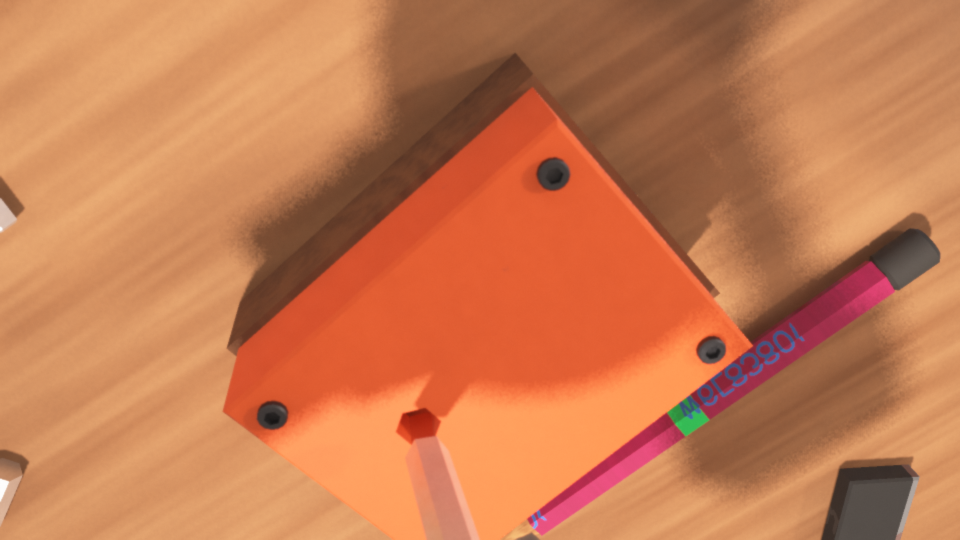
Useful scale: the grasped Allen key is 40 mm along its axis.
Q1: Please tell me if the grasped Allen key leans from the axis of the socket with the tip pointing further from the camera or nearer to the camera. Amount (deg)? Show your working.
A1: If it were straight, the grasped Allen key would be seen about 38° from end-on
It's seen about 34° from end-on
Its back end leans 38 - 34 = 4° nearer to the camera, so its tip points further from the camera
So: further, 4 degrees

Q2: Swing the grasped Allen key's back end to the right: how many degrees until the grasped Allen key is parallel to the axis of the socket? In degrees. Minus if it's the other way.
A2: -6

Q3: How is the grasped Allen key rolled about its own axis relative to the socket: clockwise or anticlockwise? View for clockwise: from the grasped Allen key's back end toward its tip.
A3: clockwise

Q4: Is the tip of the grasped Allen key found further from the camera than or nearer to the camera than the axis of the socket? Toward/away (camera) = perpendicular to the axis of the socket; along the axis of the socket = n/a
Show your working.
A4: Tip at (426, 452), socket at (418, 426)
Gap along the axis ≈ 8.4 mm
Pushed straight in, it lands at (422, 420)
Its miss has a component of 5.3 px nearer to the camera
Scale that way ≈ 5.09 px/mm
Offset = 5.3 / 5.09 = 1.0 mm
So: nearer

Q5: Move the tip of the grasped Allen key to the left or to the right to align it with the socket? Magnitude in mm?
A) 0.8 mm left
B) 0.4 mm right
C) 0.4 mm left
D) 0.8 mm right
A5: A

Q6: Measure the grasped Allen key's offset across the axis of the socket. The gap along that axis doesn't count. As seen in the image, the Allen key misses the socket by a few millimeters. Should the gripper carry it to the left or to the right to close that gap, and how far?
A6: To the left, 0.8 mm

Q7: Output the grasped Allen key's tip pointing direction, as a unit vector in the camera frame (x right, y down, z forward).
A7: [-0.22, -0.34, 0.91]

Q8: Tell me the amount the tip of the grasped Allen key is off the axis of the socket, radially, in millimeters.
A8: 1.3 mm
